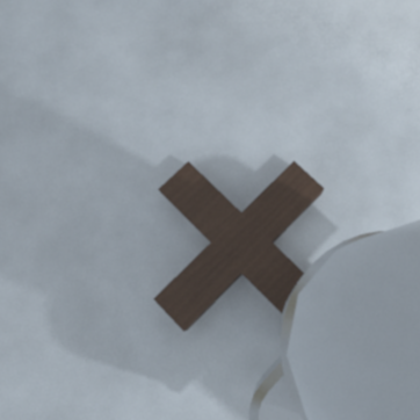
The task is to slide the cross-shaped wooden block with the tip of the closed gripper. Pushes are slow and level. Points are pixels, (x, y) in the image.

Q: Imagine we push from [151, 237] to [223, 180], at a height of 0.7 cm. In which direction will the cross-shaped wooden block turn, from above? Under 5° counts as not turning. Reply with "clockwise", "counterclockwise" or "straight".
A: clockwise
